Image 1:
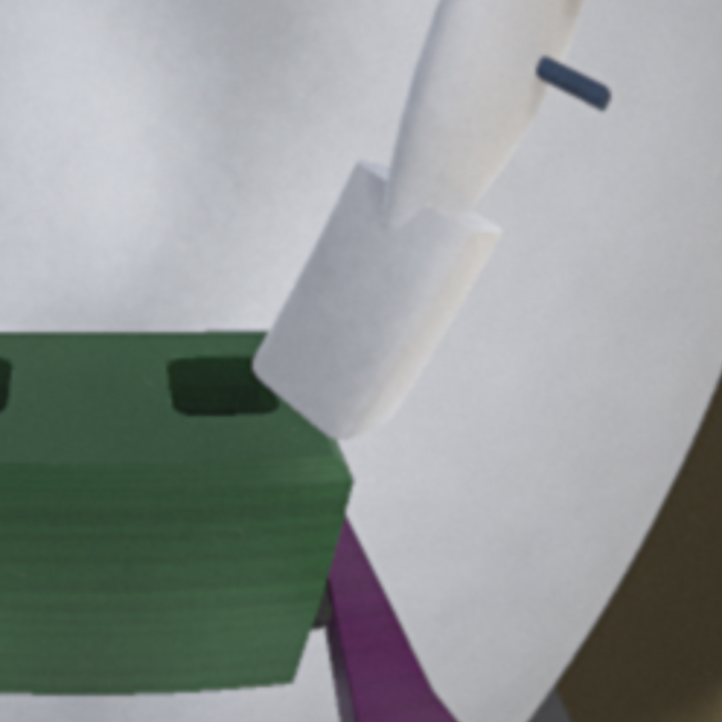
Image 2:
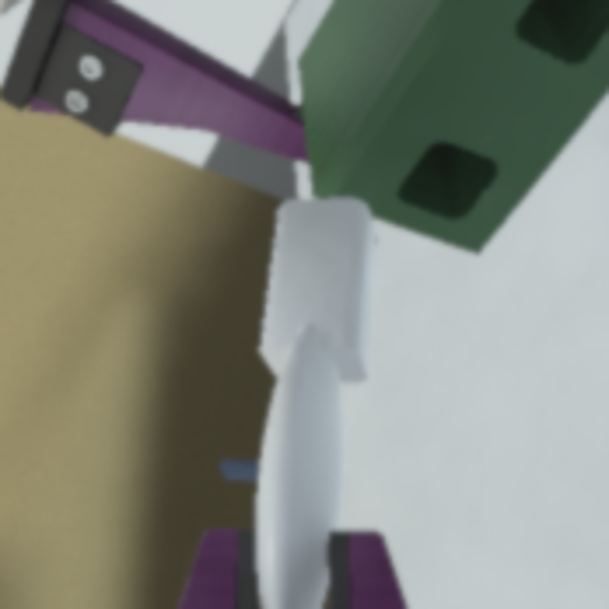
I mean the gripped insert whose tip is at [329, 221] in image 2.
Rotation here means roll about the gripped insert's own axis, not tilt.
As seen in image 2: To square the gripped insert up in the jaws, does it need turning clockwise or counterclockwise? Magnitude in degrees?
13 deg clockwise

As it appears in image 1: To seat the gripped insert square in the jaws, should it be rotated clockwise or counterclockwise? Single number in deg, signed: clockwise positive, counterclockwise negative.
+13
